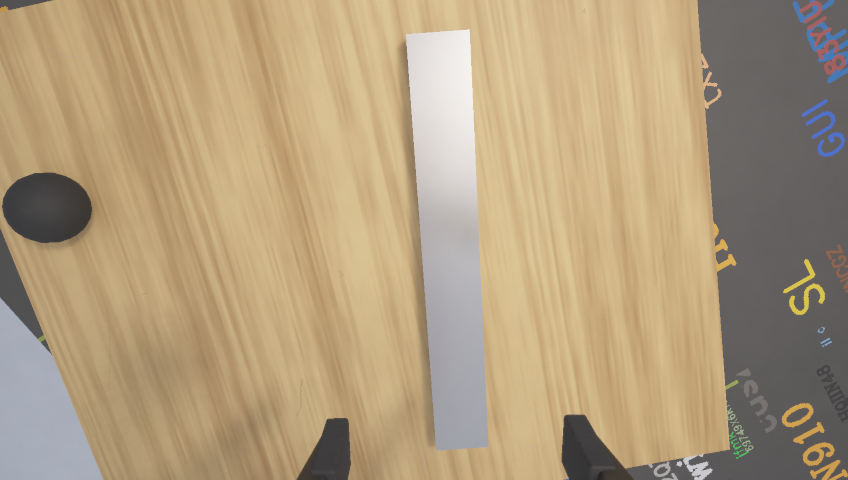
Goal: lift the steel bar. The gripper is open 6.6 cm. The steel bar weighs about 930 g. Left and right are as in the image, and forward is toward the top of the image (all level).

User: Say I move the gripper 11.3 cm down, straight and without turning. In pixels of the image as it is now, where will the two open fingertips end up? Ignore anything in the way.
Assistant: [379, 310] and [502, 308]

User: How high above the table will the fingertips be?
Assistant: 3.3 cm

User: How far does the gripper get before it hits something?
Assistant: All the way

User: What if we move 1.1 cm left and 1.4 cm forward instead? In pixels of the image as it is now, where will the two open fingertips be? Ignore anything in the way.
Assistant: [310, 402] and [527, 399]

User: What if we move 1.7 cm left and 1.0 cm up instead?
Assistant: [285, 463] and [512, 459]

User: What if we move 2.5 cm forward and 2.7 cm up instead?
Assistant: [330, 421] and [600, 416]

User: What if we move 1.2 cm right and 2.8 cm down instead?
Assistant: [394, 393] and [573, 391]

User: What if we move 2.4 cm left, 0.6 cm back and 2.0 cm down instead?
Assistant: [291, 422] and [478, 419]

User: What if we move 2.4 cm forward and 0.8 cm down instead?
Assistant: [350, 360] and [559, 357]

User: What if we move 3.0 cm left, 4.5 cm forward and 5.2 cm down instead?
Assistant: [288, 259] and [455, 257]
